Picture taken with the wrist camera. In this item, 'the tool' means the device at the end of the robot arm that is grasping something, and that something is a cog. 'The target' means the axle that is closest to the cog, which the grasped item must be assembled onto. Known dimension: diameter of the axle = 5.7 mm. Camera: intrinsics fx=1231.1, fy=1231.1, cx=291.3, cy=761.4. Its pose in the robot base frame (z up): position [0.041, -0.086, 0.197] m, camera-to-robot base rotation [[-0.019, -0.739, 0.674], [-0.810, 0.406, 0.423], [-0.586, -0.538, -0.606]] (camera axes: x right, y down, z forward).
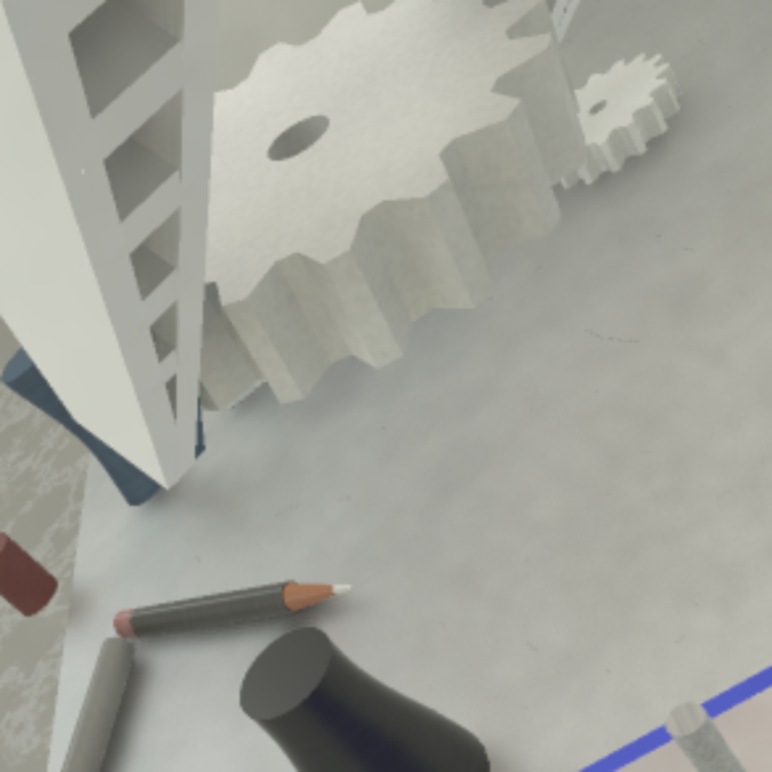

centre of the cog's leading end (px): (347, 236)
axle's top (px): (685, 719)
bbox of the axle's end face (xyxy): [665, 702, 705, 736]
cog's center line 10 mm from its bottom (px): (301, 143)
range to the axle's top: 17.9 cm
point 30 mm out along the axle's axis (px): (589, 583)
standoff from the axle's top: 83.3 mm
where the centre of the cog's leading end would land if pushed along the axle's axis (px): (683, 715)
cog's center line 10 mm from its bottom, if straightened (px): (287, 150)
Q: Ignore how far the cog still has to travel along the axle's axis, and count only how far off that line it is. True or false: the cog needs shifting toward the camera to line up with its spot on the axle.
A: True
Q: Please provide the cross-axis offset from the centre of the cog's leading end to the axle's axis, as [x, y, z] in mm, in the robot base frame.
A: [-0.8, -0.1, 0.0]
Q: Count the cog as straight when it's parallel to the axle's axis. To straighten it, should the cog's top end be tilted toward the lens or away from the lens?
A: Away from the lens, 4 degrees.
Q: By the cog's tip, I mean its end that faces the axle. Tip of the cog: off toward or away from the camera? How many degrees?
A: Away, 4°
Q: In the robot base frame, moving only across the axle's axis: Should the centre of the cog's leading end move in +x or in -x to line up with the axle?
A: -x
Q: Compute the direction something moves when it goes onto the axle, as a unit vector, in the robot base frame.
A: [0.00, 0.00, -1.00]
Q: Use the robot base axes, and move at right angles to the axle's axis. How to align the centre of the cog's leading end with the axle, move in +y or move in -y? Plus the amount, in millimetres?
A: -y, 0.1 mm
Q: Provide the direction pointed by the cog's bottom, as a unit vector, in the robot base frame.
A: [0.05, 0.15, -0.99]
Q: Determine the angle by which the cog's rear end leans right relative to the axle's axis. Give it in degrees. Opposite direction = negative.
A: 8
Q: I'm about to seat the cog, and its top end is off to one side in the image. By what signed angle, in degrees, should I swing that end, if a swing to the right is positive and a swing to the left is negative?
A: -8°
